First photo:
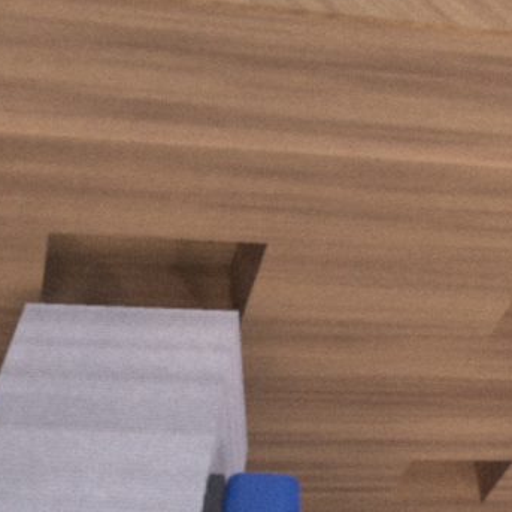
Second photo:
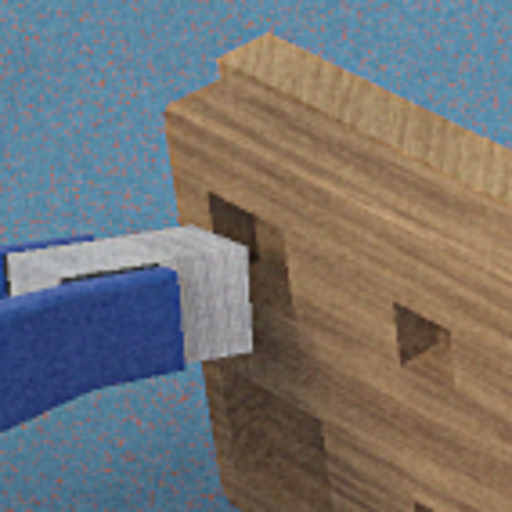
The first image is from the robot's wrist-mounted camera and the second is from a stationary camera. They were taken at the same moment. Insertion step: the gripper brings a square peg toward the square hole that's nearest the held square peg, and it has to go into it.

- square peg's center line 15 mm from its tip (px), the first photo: (112, 494)
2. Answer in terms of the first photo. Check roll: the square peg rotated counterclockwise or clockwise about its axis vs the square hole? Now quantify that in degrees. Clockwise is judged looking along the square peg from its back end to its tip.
counterclockwise, 13°
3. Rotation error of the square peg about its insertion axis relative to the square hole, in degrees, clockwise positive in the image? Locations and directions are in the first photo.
-13
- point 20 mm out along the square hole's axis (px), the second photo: (177, 296)
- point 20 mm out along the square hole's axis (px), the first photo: (145, 464)
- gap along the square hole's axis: 8.5 mm
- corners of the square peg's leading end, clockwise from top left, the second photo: (191, 225), (246, 246), (252, 351), (199, 327)
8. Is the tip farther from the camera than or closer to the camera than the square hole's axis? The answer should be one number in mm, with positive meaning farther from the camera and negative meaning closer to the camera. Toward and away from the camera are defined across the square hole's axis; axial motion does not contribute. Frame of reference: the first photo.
3.8
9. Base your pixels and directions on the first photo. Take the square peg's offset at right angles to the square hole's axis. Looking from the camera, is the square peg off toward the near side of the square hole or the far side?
Far side
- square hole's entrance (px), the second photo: (250, 256)
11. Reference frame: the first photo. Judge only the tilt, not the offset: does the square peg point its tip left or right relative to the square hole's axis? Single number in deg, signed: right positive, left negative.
10
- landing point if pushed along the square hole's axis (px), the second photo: (252, 271)
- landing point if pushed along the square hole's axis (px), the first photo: (142, 312)
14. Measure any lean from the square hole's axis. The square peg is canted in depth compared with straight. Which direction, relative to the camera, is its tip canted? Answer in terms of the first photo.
Away from the camera
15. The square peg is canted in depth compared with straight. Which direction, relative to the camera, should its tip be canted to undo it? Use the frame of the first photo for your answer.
Toward the camera
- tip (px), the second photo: (222, 288)
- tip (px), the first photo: (141, 379)
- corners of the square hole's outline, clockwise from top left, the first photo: (48, 232), (268, 243), (231, 347), (35, 342)
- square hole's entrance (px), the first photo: (147, 294)
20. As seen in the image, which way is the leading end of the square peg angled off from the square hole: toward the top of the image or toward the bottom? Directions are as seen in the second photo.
bottom
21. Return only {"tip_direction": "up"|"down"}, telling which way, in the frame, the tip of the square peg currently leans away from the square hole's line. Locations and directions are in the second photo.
{"tip_direction": "down"}
